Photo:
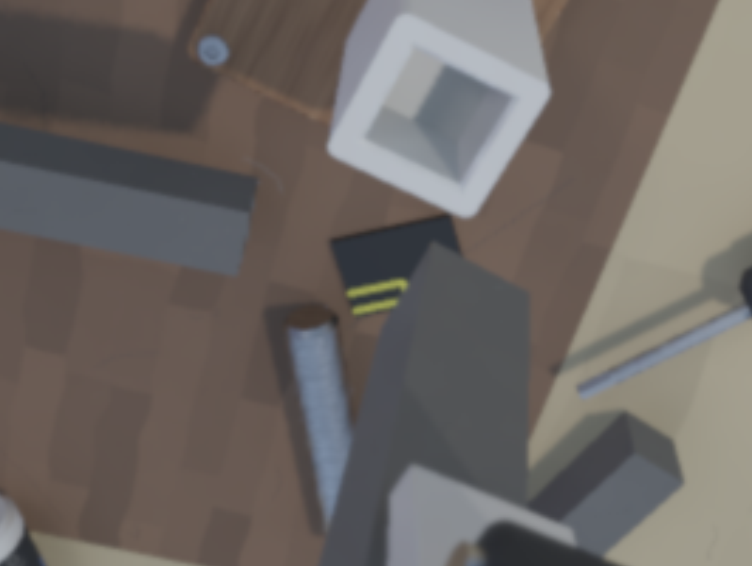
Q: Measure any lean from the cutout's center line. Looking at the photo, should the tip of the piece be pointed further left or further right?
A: It should be pointed further left.

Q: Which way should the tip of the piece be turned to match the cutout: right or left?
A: Left

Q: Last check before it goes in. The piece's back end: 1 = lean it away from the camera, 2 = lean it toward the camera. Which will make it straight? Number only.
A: 1

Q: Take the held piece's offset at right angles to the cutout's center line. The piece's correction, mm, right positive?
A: -3 mm

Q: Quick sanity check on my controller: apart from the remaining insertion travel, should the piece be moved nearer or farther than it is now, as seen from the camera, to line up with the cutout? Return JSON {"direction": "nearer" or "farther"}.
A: {"direction": "nearer"}

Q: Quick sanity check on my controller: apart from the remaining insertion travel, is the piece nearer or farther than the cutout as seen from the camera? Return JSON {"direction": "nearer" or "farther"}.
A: {"direction": "farther"}
